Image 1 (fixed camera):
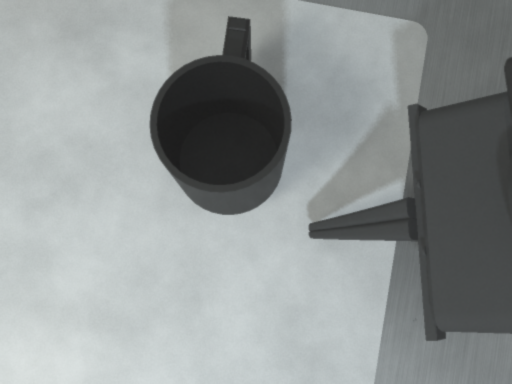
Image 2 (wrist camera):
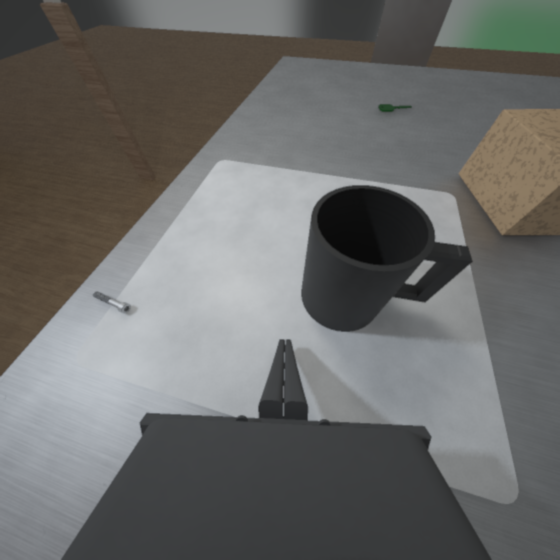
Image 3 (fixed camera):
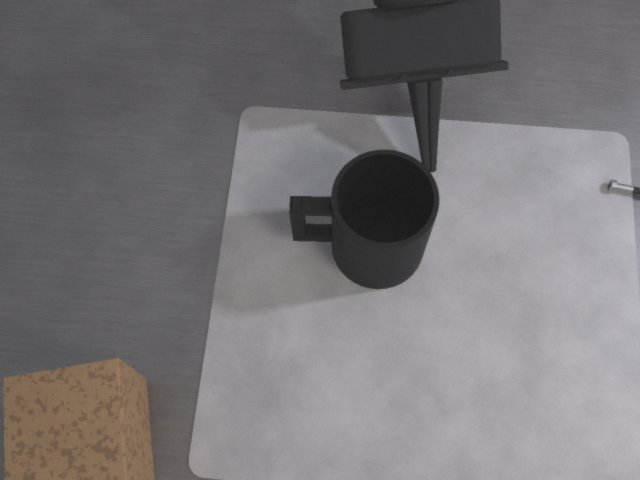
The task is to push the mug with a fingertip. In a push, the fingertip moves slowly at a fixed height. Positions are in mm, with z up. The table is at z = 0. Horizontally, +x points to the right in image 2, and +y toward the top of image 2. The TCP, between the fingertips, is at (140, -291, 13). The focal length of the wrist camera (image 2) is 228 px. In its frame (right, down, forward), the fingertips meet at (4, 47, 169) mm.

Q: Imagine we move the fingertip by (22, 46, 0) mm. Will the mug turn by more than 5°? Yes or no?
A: Yes

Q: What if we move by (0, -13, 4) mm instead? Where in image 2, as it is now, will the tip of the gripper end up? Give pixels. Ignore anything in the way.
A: (285, 359)

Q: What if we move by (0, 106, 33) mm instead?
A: (284, 209)
